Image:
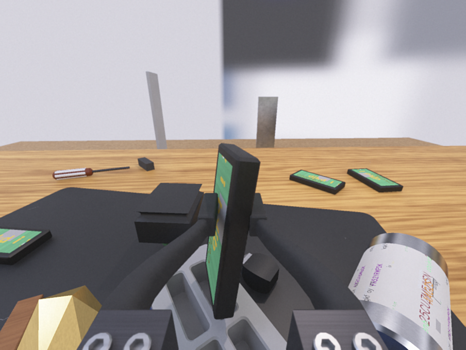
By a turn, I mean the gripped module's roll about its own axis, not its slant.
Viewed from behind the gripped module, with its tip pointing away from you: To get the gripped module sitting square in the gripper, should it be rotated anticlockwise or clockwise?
clockwise
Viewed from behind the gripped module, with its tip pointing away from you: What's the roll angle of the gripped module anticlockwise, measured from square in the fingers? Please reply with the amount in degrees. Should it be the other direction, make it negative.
14
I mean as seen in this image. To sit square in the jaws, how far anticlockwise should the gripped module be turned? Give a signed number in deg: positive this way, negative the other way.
-14
